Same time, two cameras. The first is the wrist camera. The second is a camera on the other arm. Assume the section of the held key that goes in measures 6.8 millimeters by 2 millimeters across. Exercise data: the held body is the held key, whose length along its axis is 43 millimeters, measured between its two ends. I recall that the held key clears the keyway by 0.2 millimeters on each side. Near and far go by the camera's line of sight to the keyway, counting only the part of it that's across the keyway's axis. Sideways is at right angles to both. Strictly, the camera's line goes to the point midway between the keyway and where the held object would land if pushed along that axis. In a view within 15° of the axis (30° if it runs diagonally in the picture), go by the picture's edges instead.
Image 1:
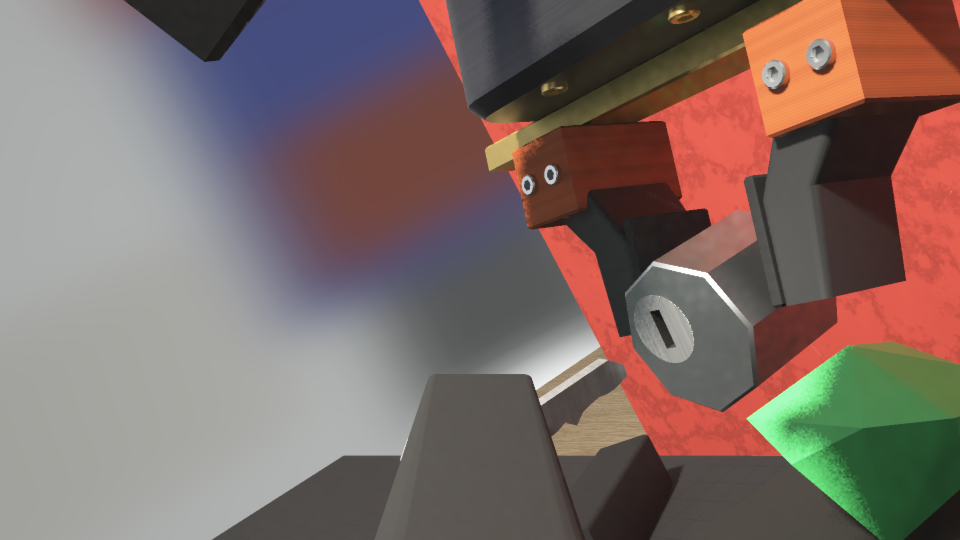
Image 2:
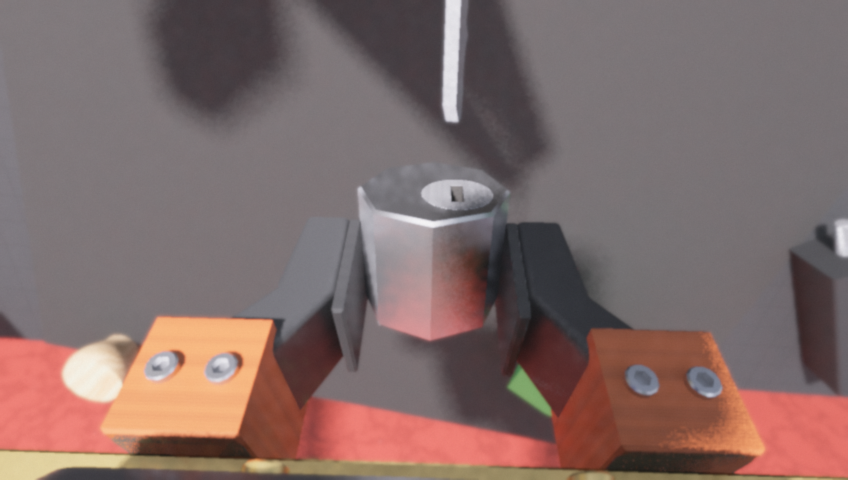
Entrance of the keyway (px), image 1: [663, 329]
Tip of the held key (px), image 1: [620, 369]
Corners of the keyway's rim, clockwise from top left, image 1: [649, 311], [659, 309], [676, 347], [667, 348]
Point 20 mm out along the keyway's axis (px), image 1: [583, 383]
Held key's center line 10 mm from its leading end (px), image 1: [578, 398]
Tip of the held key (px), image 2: [453, 119]
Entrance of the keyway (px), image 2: [457, 193]
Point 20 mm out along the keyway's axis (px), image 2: [463, 76]
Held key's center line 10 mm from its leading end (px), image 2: [456, 55]
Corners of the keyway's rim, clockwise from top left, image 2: [450, 185], [462, 186], [464, 202], [451, 202]
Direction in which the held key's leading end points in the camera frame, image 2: [-0.01, 0.86, 0.50]
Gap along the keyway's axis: 12.9 mm
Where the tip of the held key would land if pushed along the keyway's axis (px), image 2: [450, 190]
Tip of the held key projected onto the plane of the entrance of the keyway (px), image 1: [671, 334]
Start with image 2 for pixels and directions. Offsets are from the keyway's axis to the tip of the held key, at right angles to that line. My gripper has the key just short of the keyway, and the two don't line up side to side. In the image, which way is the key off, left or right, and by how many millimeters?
Left, 1.3 mm
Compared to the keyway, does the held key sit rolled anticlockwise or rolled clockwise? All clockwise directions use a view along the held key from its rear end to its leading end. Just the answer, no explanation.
Clockwise
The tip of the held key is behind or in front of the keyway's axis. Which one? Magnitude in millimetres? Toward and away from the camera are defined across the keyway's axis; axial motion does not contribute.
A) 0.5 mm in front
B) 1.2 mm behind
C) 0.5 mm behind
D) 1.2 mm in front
B
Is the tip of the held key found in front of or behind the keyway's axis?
Behind
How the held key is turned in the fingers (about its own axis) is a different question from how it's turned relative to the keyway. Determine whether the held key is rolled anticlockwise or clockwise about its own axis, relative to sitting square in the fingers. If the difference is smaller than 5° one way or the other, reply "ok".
Anticlockwise
